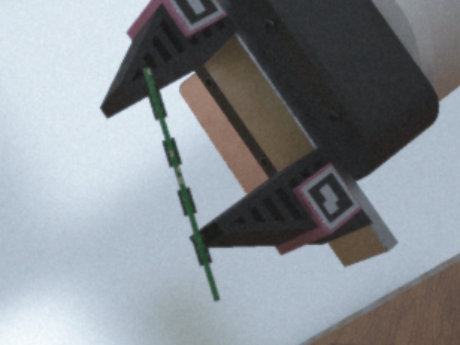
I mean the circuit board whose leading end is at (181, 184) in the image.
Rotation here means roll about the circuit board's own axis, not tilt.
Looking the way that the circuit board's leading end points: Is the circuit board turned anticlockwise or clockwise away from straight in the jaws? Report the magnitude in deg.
18 degrees anticlockwise

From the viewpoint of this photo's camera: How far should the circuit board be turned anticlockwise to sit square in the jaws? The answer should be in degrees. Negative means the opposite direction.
18

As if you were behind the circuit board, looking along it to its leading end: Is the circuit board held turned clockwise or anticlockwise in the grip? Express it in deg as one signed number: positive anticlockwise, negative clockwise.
18

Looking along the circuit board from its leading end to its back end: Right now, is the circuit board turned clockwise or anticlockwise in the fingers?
Clockwise
